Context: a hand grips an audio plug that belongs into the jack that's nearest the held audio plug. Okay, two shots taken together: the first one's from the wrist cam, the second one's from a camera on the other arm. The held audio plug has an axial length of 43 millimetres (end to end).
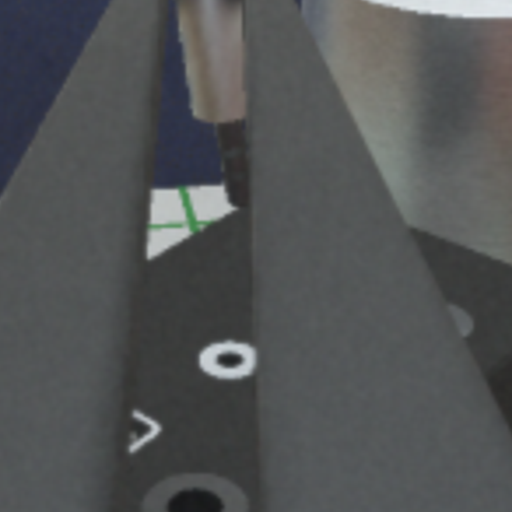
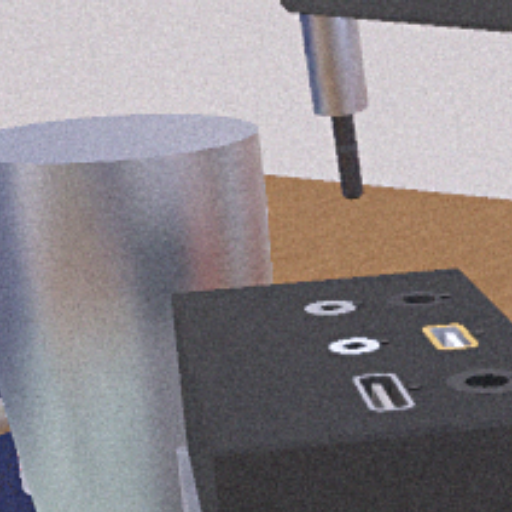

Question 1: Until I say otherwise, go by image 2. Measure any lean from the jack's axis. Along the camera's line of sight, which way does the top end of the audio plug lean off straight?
Toward the camera

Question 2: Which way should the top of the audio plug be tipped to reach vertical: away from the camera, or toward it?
away

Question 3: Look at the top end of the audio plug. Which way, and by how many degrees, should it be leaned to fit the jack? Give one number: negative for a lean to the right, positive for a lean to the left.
-4°

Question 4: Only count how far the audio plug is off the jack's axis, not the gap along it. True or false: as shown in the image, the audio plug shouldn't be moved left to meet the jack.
False
